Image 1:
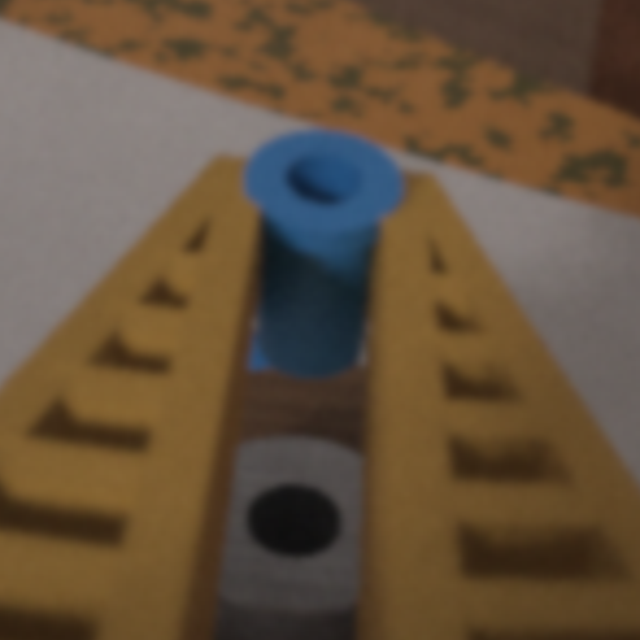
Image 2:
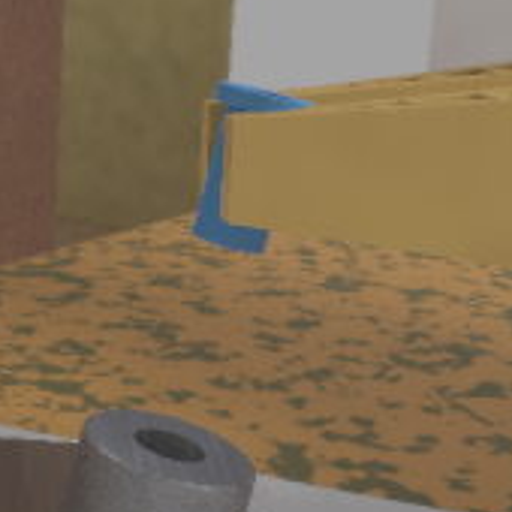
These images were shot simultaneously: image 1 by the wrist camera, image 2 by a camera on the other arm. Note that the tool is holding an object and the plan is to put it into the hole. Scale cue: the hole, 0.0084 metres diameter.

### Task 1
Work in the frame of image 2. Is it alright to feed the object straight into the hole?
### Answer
Yes. It's lined up and straight, so guide it straight in.
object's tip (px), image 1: (310, 340)
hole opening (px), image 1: (294, 520)
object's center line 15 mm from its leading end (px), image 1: (322, 198)
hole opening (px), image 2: (170, 445)
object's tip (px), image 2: (228, 241)
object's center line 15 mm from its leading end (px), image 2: (265, 110)
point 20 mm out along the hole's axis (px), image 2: (217, 279)
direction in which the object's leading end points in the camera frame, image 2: [-0.24, 0.95, 0.18]
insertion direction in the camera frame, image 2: [-0.24, 0.95, 0.18]
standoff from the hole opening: 24.4 mm
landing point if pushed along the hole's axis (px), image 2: (170, 445)
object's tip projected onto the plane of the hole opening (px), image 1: (294, 520)
